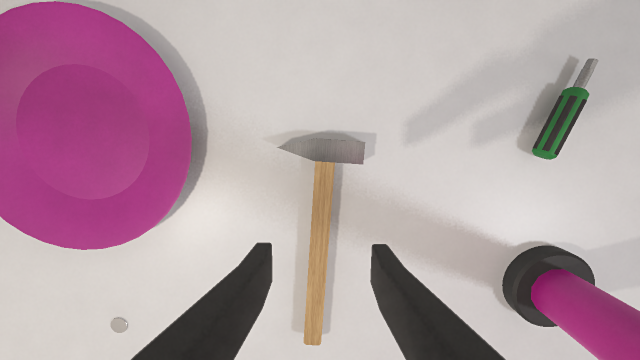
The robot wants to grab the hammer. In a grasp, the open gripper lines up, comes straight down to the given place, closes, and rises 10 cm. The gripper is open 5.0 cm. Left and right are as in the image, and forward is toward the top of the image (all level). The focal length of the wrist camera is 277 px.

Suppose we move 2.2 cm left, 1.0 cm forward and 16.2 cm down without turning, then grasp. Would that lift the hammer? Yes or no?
No
